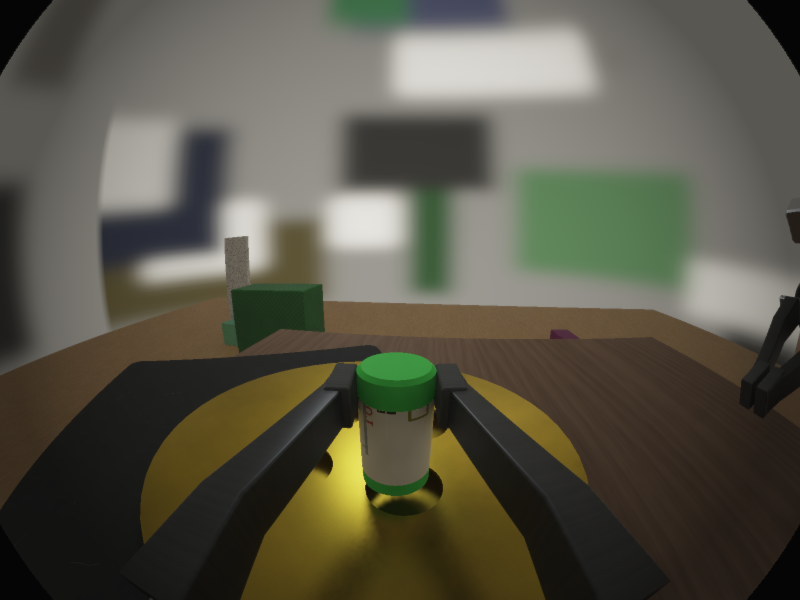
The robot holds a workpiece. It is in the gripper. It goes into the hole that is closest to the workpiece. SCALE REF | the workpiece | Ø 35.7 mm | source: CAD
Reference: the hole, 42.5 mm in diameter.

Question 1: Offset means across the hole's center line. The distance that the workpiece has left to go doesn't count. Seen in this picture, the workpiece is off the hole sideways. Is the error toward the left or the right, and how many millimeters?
Toward the left, 4.6 mm

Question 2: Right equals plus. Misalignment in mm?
-4.6 mm

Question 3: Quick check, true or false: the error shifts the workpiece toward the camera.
False

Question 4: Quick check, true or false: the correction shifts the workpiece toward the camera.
True
